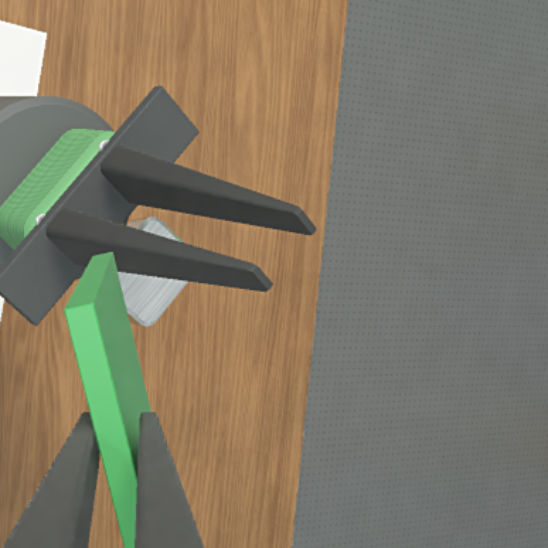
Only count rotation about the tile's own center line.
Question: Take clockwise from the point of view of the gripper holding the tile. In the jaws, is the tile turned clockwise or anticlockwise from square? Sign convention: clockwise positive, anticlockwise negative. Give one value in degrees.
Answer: -13
